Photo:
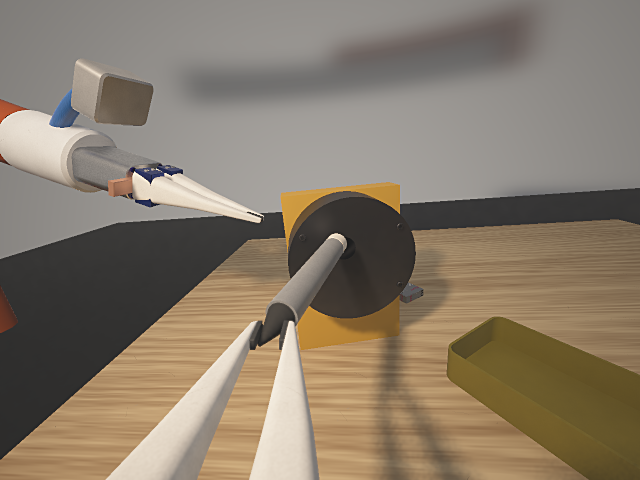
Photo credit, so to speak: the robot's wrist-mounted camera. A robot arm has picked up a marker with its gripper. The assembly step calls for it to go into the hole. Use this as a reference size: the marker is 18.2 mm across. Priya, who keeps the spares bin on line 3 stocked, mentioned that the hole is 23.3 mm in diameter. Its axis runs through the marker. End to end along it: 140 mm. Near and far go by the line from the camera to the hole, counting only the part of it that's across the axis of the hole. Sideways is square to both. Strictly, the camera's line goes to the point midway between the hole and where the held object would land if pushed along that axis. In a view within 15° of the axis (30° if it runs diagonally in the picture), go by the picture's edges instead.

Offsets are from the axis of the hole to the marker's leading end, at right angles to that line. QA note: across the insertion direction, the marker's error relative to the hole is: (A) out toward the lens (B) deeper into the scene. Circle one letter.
A
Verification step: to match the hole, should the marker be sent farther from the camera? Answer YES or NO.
YES
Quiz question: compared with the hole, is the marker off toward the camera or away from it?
Toward it
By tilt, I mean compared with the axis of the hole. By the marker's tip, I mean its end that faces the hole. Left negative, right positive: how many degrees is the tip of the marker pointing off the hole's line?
22°
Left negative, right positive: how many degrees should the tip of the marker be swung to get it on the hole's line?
-22°
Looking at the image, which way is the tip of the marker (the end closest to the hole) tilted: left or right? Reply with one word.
right
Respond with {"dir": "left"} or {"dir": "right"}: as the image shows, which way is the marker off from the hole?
{"dir": "left"}
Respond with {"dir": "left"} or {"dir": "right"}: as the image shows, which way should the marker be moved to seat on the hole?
{"dir": "right"}
